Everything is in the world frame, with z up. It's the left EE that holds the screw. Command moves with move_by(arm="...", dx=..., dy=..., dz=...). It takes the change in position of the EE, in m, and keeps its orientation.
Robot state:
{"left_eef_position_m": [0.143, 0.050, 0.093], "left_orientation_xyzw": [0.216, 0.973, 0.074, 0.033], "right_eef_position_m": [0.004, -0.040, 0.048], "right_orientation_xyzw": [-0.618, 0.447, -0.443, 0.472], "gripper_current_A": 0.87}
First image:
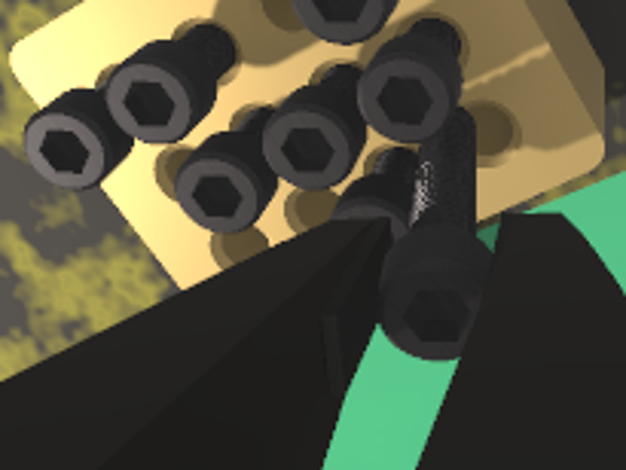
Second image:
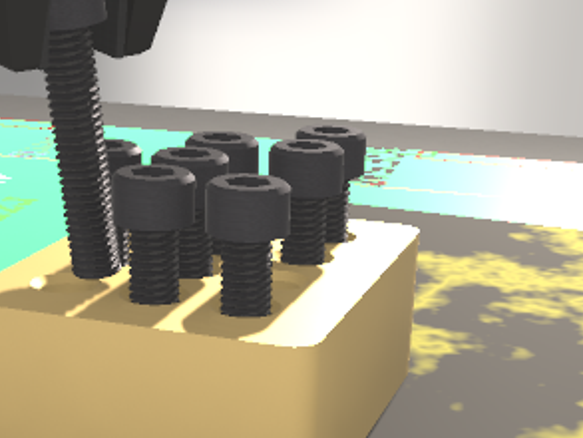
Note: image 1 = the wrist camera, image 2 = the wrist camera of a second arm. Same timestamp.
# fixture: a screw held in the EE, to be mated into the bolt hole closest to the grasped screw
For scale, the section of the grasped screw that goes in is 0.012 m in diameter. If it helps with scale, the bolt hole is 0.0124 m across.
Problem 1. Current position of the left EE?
[0.143, 0.050, 0.093]
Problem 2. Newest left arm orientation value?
[0.216, 0.973, 0.074, 0.033]
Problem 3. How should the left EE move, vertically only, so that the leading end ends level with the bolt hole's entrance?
move_by(arm="left", dx=0.000, dy=0.000, dz=-0.002)
